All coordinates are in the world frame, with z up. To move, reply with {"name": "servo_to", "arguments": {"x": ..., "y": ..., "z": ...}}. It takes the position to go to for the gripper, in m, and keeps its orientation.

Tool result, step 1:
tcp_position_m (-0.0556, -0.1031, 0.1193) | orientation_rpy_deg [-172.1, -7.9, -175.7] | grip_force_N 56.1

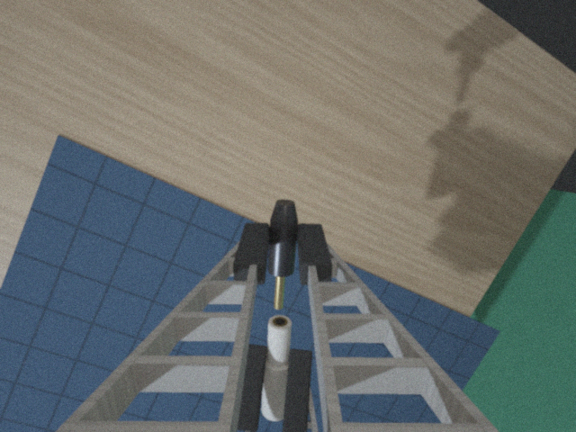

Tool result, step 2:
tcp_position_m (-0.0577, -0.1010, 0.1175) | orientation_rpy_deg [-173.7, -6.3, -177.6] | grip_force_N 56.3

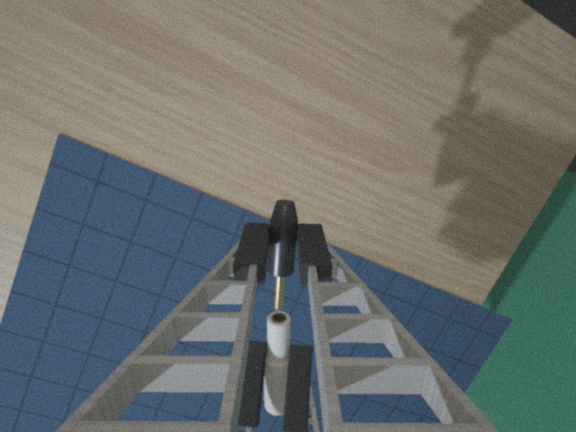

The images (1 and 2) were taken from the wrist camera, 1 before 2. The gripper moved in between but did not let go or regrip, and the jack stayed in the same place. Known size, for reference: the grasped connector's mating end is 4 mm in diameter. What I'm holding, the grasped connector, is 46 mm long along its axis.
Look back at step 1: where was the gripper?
(-0.0556, -0.1031, 0.1193)
